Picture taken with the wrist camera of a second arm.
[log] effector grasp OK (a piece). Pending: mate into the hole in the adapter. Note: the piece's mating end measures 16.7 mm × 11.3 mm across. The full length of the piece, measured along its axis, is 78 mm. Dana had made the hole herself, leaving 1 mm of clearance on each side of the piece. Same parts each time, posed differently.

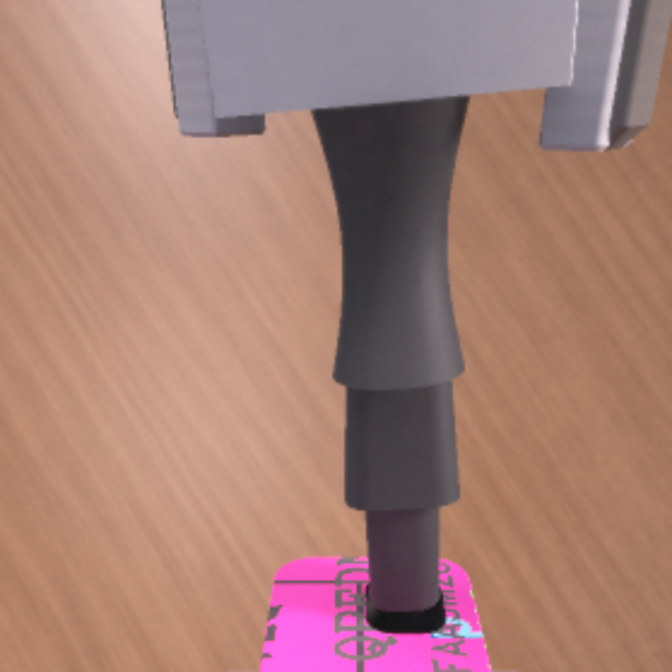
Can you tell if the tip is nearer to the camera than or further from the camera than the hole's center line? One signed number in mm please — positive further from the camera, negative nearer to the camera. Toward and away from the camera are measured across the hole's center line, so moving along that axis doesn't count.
2
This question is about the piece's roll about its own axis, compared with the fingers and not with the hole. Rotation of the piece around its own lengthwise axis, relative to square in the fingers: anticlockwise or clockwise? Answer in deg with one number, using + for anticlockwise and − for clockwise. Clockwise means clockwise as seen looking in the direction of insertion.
31
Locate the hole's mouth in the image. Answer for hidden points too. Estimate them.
[404, 603]
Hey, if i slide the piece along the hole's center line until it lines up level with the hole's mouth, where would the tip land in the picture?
[404, 598]
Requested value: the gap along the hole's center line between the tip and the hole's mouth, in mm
2

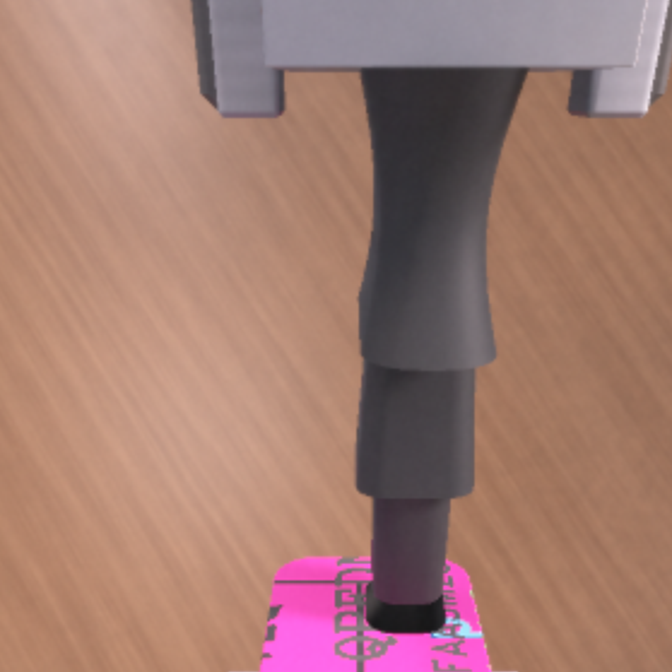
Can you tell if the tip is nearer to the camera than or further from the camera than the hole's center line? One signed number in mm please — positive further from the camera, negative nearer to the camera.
0
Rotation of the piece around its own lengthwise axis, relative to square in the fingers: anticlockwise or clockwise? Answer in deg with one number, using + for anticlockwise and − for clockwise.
0
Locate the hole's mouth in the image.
[404, 603]
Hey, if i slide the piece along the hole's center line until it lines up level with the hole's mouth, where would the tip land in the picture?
[404, 603]
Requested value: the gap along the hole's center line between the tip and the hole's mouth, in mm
5

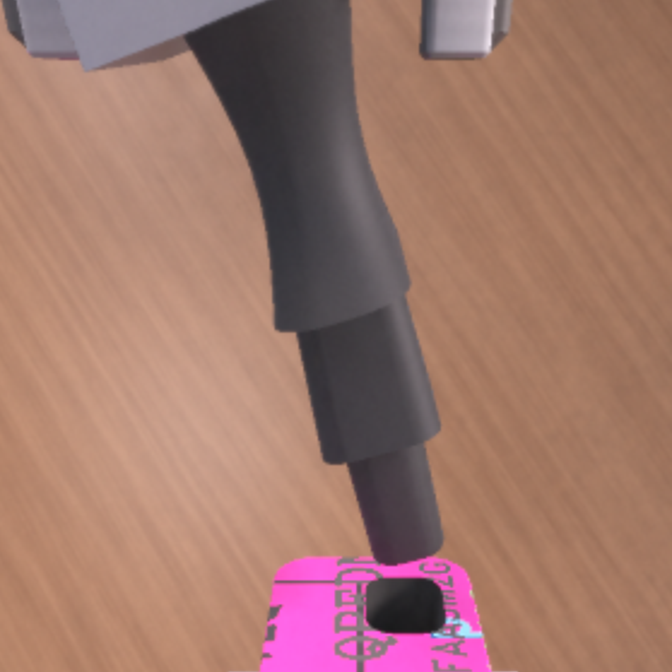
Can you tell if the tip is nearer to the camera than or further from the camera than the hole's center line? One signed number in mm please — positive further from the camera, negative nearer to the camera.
1
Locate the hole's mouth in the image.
[404, 603]
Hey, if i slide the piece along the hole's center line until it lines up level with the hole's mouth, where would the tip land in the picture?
[404, 600]
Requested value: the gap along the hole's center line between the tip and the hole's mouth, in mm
12

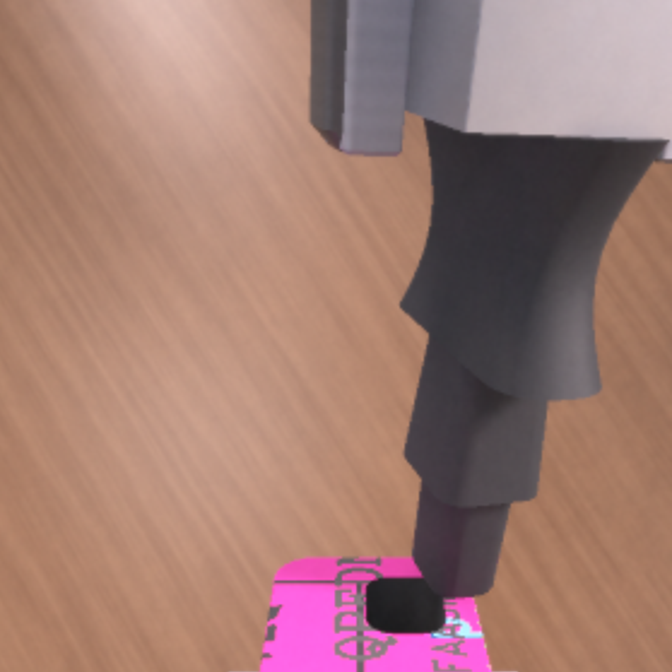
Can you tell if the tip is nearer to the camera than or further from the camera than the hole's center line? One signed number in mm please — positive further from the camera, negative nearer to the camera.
10
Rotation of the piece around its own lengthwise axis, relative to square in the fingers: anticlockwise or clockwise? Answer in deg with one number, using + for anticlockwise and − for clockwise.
0
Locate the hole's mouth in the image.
[404, 603]
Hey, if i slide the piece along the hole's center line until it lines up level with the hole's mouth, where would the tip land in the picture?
[450, 577]
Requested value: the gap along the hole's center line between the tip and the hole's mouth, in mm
1

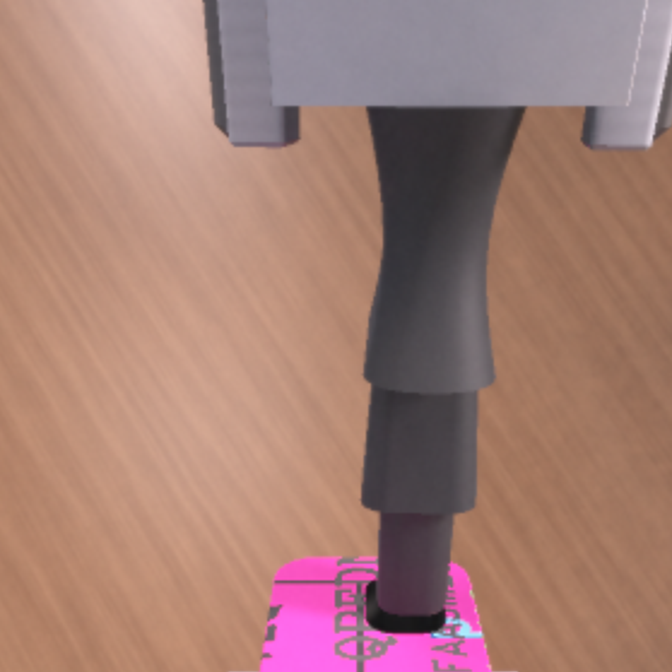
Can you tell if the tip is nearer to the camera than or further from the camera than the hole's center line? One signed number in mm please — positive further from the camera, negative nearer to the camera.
1
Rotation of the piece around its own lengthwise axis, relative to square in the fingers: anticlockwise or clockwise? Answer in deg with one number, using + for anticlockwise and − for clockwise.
5
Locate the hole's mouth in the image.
[404, 603]
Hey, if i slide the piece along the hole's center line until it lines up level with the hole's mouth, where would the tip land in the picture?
[410, 599]
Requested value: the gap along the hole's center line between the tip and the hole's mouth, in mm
2

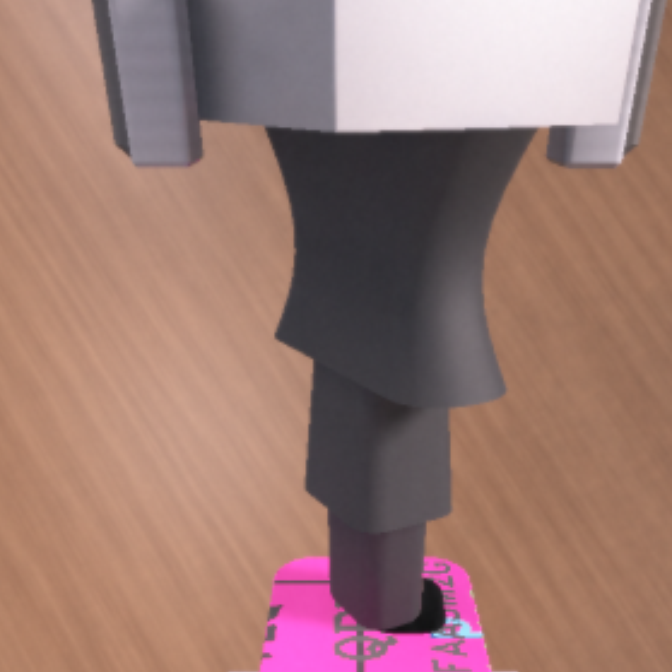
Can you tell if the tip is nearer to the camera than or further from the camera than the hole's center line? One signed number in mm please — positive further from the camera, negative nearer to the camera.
-1
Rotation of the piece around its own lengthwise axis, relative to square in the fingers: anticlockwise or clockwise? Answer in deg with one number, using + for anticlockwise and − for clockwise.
29
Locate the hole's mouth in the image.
[404, 603]
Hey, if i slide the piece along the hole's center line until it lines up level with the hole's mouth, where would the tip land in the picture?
[374, 604]
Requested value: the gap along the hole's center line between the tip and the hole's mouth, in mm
0

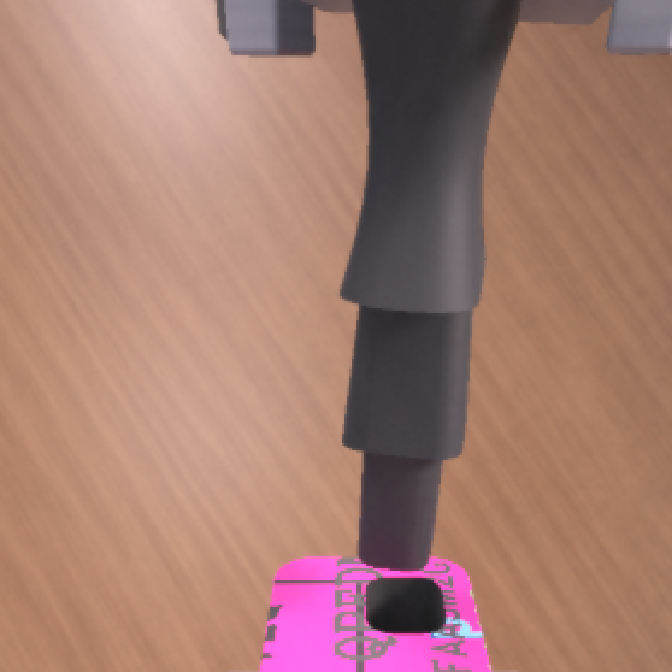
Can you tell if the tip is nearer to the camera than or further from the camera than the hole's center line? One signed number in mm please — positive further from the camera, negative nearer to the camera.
1
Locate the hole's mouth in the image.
[404, 603]
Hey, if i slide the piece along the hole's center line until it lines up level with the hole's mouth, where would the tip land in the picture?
[394, 601]
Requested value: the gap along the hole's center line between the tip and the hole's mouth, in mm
10

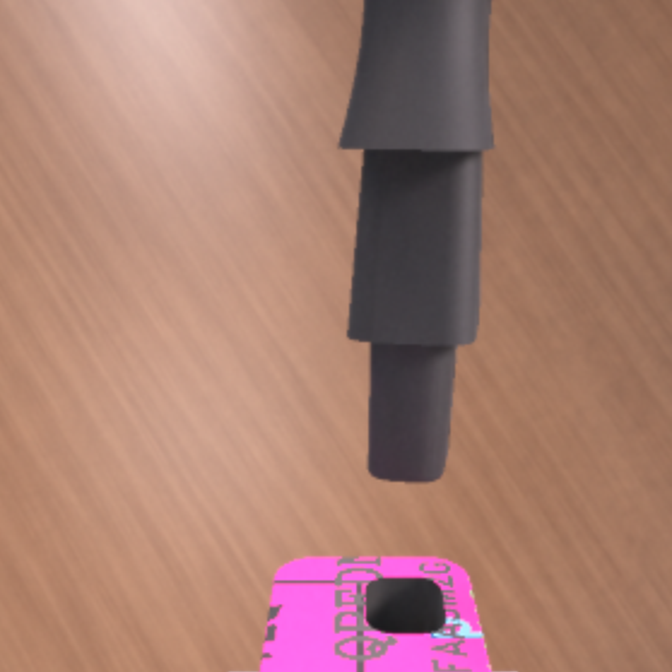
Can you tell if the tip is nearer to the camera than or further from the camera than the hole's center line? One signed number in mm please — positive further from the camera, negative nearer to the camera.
3
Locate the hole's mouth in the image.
[404, 603]
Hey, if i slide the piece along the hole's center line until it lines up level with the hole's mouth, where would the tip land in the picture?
[402, 594]
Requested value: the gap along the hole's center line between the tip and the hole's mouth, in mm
23
